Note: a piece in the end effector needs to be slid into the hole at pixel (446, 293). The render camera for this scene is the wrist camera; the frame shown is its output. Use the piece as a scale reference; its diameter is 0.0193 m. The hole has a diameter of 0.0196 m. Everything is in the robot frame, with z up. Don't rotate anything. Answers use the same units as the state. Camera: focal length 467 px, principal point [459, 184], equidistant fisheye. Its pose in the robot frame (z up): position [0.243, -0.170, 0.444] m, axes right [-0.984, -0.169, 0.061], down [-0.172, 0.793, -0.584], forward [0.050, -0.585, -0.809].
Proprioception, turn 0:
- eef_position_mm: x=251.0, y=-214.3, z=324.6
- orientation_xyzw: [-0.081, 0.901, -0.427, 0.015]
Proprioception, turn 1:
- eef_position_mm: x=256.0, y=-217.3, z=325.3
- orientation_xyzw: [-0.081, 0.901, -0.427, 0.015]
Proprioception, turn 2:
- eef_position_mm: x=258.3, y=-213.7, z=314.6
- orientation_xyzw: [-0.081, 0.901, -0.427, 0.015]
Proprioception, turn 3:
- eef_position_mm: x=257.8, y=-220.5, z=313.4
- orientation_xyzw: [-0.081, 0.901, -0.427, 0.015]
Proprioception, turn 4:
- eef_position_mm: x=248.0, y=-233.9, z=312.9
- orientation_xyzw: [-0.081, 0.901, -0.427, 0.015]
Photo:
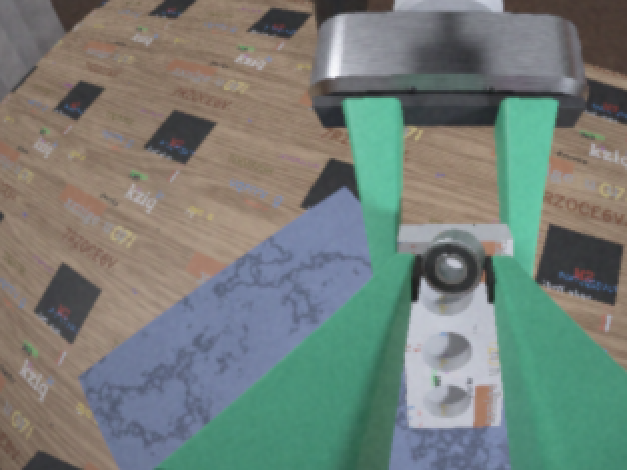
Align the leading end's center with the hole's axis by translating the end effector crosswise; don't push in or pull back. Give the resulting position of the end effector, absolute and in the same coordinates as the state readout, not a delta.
x=248.2, y=-221.9, z=297.7

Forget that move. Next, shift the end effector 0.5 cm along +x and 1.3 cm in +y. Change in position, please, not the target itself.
x=5.0, y=13.0, z=0.0

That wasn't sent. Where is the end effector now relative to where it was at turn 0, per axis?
x=-3.0, y=-19.6, z=-11.7
